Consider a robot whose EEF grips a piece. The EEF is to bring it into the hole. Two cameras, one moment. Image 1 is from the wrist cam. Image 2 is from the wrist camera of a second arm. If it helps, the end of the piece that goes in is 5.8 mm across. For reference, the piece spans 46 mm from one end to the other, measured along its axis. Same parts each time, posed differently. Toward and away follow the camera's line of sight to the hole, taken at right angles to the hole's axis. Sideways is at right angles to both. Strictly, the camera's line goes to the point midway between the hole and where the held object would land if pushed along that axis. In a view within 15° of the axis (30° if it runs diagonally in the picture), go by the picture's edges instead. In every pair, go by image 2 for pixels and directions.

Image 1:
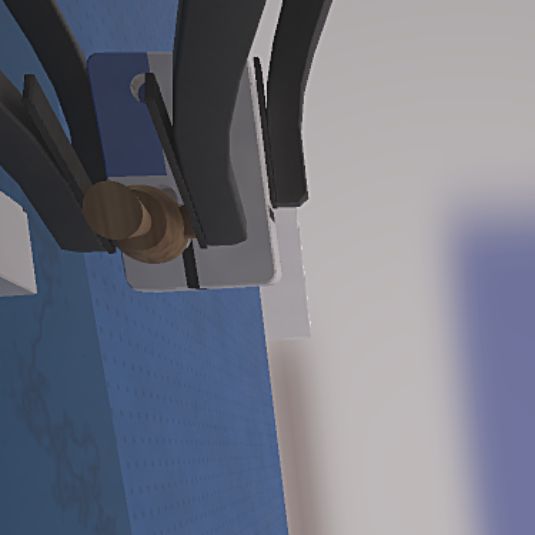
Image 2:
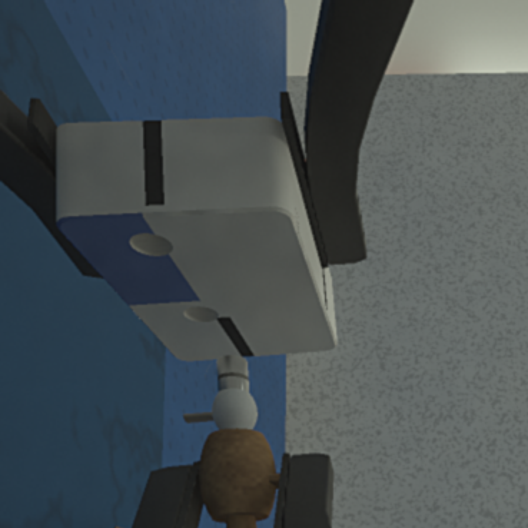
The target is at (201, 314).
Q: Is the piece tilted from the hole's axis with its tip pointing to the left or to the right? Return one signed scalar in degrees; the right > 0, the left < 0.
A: 0.0
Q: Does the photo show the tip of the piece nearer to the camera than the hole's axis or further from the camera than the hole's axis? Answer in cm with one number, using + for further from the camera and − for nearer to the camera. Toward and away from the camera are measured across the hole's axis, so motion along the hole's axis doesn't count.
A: 0.79
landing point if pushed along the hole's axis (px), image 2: (230, 335)
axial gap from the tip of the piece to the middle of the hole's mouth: 0.56 cm

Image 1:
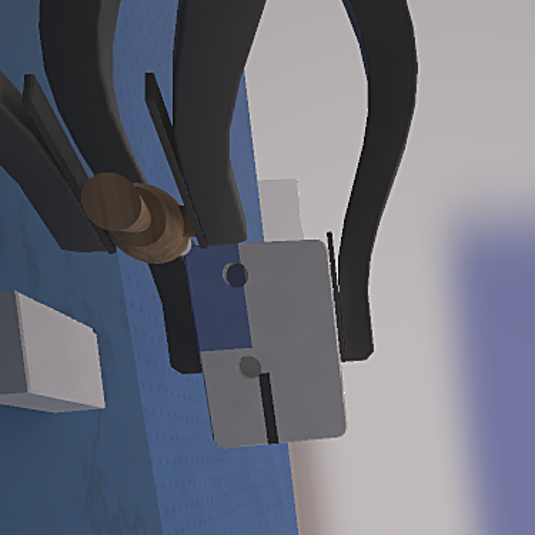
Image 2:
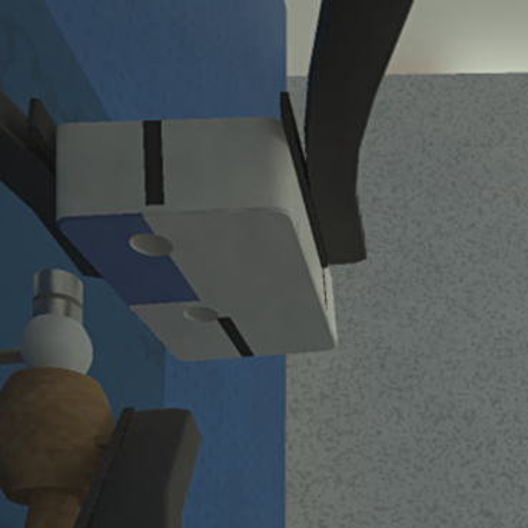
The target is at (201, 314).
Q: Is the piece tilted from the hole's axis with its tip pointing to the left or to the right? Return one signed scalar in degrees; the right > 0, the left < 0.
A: 1.0
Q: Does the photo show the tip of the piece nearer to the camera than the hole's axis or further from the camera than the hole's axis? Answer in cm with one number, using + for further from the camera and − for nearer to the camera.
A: -2.37
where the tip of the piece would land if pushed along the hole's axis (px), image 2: (58, 220)
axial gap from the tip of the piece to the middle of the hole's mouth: 0.95 cm

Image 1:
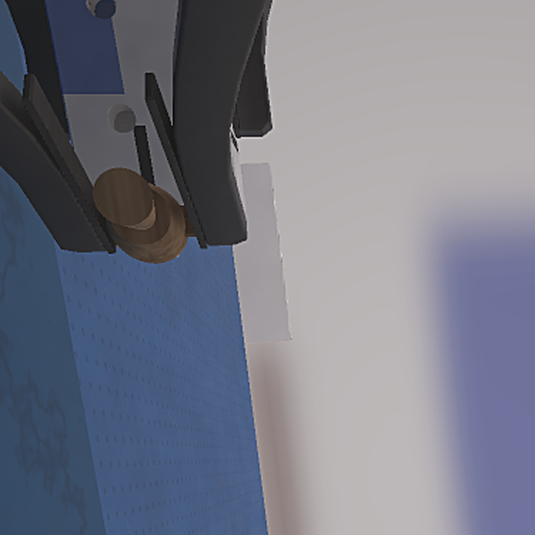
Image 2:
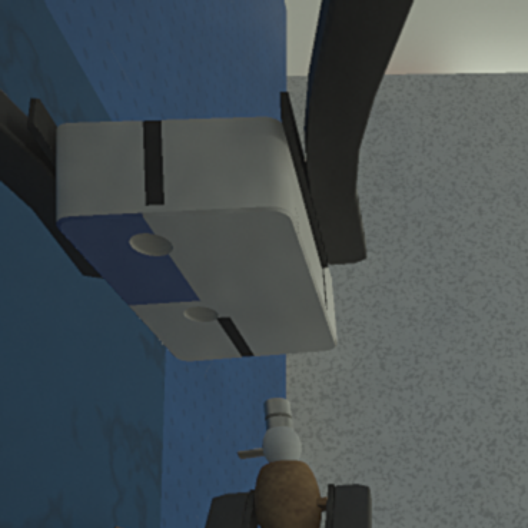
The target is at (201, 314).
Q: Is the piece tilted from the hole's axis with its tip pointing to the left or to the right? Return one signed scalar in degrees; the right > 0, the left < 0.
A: -2.3
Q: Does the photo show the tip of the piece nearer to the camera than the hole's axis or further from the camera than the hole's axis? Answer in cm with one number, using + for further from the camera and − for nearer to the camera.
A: 2.55
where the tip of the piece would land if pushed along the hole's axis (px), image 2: (274, 371)
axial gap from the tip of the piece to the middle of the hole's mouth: 0.77 cm
